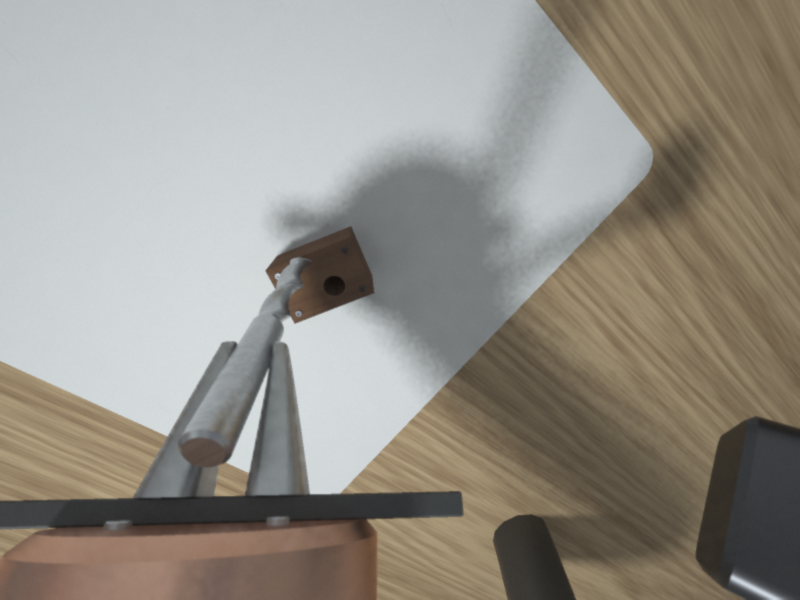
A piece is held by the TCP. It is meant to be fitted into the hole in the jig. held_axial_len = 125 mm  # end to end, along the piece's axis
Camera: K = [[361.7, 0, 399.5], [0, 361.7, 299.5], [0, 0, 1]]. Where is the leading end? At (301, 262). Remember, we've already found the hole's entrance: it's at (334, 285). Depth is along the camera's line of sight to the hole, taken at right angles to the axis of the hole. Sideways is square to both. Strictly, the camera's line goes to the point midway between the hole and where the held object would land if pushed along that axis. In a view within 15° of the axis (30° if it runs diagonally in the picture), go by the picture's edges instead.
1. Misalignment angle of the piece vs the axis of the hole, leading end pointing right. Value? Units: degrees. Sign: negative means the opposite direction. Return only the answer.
1
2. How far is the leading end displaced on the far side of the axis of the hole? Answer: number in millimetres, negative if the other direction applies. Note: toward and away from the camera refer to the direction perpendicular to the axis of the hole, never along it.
-9.8
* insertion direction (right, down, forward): [-0.10, -0.38, 0.92]
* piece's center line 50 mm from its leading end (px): (279, 304)
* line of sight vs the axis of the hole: 20°
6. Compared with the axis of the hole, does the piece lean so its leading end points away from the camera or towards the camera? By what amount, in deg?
towards, 4°
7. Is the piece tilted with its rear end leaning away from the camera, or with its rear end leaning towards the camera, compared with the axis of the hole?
away
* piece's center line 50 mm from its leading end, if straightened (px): (283, 297)
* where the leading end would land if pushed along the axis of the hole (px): (303, 258)
